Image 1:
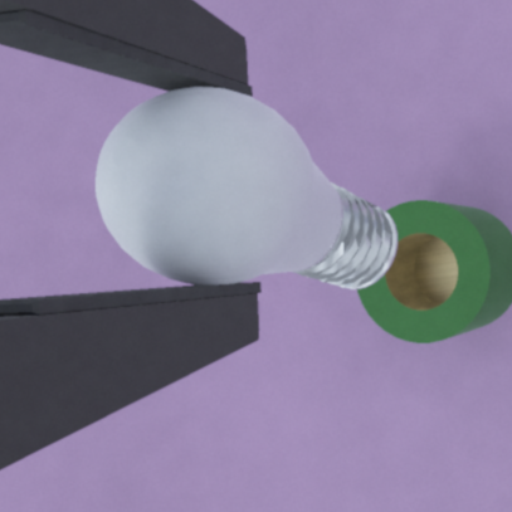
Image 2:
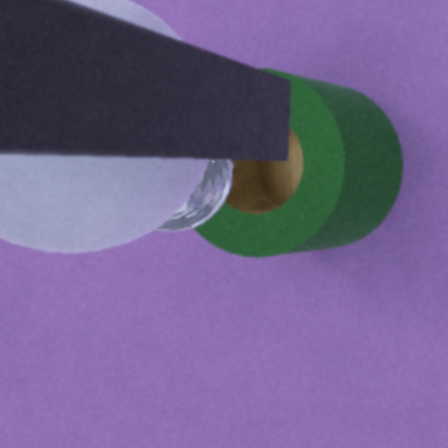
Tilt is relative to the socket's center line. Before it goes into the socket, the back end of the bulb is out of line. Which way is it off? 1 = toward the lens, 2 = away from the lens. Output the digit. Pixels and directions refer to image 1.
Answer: 2
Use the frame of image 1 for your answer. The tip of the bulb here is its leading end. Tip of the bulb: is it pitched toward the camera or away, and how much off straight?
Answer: Toward, 10°
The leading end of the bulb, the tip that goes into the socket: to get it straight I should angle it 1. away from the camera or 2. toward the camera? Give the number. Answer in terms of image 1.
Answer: 1
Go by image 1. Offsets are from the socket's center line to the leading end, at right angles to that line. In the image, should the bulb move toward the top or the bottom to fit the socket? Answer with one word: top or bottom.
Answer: bottom
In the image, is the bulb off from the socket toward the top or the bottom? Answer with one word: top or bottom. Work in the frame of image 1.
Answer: top
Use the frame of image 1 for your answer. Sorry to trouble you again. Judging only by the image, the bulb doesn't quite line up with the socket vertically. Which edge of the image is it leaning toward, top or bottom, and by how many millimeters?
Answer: Top, 4.6 mm
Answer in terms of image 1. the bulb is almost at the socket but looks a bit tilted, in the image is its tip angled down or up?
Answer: its tip is angled down.
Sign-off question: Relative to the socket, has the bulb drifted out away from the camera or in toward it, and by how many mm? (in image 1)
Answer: In toward the camera, 2.0 mm
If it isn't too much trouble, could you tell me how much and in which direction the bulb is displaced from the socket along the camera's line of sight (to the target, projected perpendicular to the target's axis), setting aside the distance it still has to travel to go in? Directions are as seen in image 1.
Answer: 2.0 mm toward the camera
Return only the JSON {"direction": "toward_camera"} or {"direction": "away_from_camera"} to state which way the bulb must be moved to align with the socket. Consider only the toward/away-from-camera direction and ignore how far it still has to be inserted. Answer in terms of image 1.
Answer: {"direction": "away_from_camera"}
